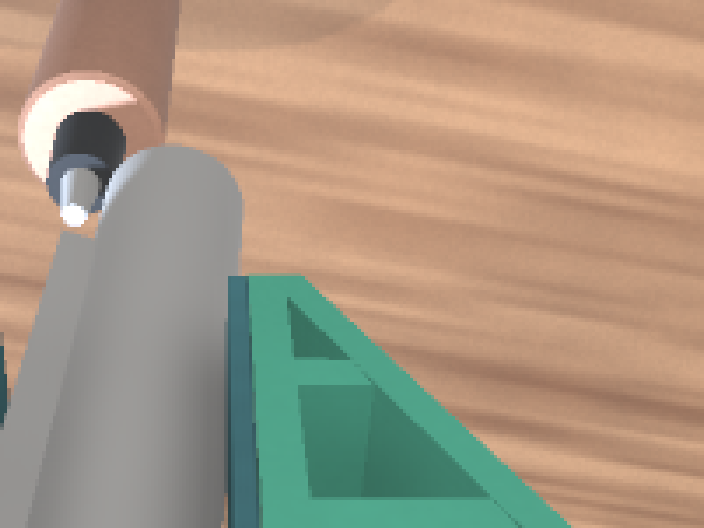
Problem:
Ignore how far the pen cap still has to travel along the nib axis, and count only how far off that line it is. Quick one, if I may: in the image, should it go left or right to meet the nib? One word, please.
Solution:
left
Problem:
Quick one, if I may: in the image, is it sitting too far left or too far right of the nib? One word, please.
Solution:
right
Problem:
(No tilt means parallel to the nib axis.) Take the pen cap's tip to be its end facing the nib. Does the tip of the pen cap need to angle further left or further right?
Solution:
Further left
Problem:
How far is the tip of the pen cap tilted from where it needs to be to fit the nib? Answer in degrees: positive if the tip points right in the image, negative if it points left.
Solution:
+2°
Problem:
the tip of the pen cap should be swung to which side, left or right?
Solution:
left
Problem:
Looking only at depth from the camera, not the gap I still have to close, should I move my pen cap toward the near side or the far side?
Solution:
Toward the far side.
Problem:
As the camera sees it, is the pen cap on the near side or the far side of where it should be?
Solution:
the near side
